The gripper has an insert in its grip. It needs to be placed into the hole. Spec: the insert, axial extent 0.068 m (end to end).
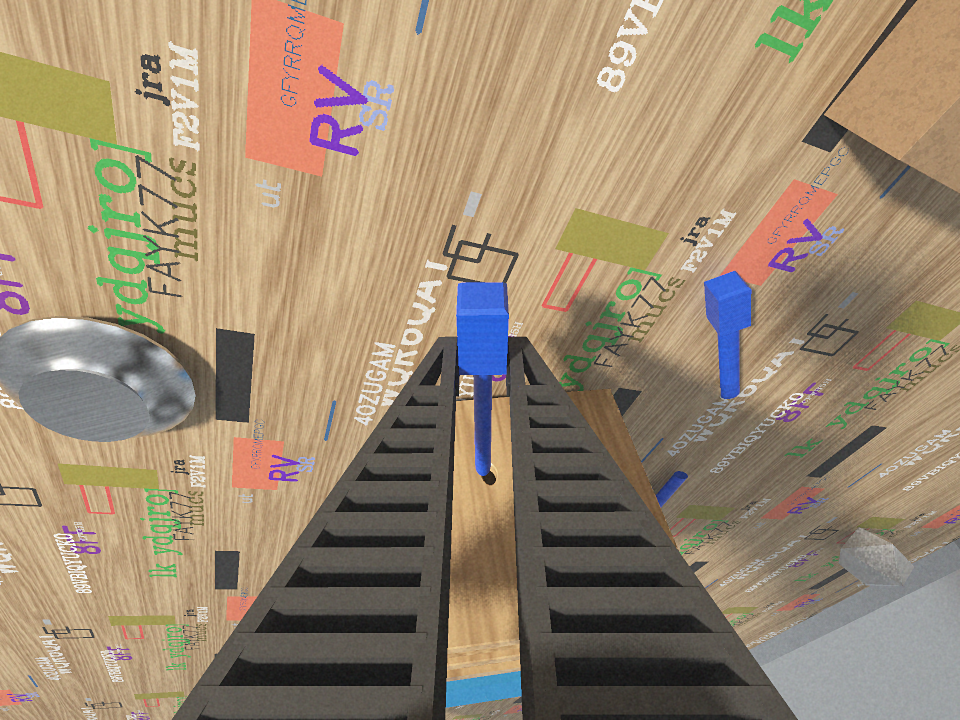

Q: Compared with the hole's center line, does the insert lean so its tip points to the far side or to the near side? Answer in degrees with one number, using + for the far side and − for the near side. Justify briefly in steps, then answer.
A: If it were straight, the insert would be seen about 34° from end-on
It's seen about 34° from end-on
Its rear end leans 34 - 34 = 0°
=> 0
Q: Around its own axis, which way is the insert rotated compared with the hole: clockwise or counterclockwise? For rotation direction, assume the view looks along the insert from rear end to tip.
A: clockwise
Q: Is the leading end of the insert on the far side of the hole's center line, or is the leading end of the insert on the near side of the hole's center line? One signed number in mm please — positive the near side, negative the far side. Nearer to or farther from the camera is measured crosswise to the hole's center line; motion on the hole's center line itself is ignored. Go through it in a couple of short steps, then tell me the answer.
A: Tip at (483, 464), hole at (489, 473)
Gap along the axis ≈ 16.4 mm
Pushed straight in, it lands at (481, 492)
Its miss has a component of 19.0 px to the near side
Scale that way ≈ 2.52 px/mm
Offset = 19.0 / 2.52 = 7.5 mm
=> 7.5
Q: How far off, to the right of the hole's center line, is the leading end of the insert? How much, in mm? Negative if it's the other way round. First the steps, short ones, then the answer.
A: Tip at (483, 464), hole at (489, 473)
Gap along the axis ≈ 16.4 mm
Pushed straight in, it lands at (481, 492)
Its miss has a component of 6.8 px left
Scale that way ≈ 2.9 px/mm
Offset = 6.8 / 2.9 = 2.3 mm
=> -2.3
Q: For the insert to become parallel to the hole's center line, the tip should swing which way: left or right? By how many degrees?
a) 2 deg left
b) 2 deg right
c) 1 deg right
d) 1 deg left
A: a
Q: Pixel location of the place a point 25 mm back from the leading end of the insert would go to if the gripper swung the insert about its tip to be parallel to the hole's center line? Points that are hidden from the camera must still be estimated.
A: (486, 414)
